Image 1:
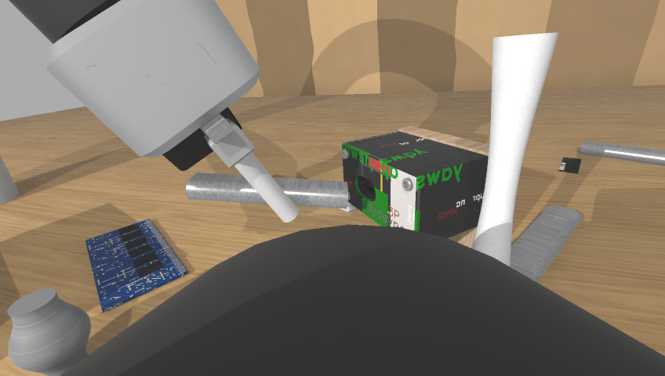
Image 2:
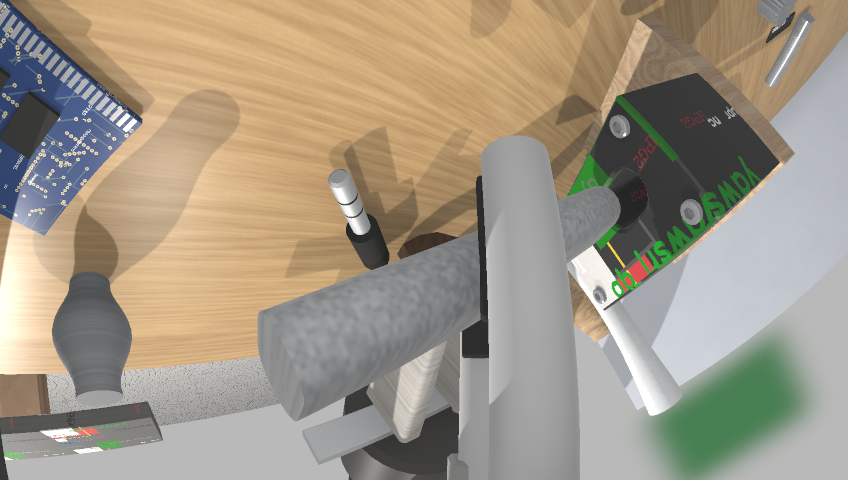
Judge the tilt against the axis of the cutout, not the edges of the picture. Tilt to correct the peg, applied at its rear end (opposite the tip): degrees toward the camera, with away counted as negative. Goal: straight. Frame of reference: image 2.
-28°

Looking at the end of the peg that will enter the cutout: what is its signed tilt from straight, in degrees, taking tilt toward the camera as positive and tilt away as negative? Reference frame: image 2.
-28°

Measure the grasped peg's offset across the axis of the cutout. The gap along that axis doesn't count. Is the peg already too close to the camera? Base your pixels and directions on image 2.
No

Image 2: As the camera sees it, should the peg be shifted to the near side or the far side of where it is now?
the near side
